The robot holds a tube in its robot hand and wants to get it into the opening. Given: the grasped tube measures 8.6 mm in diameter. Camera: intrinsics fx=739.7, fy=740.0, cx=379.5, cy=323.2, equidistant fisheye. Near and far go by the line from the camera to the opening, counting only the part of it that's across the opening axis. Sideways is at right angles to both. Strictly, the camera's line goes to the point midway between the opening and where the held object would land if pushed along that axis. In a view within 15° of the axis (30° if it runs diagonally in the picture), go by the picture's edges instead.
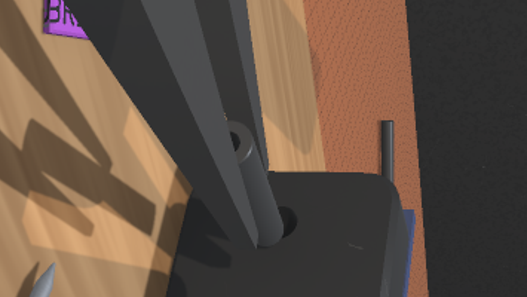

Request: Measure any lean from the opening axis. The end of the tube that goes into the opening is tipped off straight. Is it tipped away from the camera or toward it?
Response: away
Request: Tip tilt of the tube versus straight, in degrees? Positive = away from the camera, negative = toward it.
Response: +16°
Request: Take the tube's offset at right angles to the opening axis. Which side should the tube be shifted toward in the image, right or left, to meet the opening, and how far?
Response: Right, 3.7 mm
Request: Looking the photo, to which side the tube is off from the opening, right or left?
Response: Left
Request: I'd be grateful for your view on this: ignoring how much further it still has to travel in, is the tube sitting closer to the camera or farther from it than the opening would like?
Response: closer
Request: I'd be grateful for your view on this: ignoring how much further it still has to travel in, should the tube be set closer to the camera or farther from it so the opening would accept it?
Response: farther
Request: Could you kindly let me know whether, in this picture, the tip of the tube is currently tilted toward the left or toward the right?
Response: The tip is tilted toward the left.
